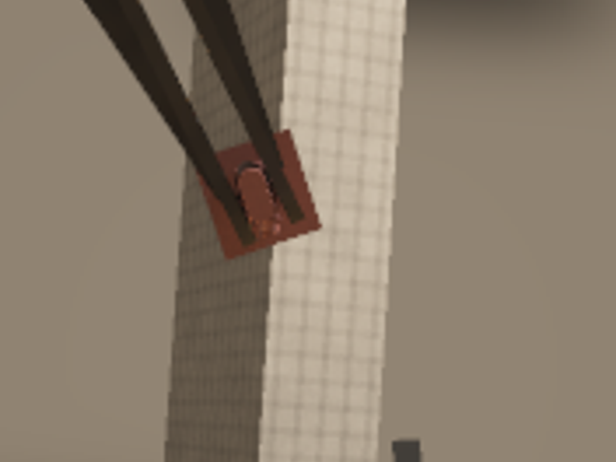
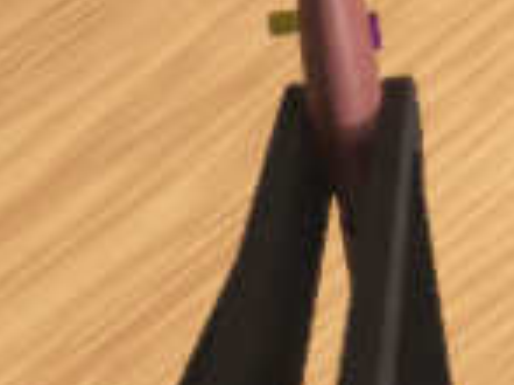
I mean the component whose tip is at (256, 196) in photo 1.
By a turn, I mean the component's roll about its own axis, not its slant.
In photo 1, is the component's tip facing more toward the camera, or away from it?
toward
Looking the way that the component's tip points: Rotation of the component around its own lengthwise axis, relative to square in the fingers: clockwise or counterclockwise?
counterclockwise
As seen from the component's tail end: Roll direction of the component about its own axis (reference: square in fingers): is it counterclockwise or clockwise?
counterclockwise
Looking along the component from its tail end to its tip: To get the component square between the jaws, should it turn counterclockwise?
no
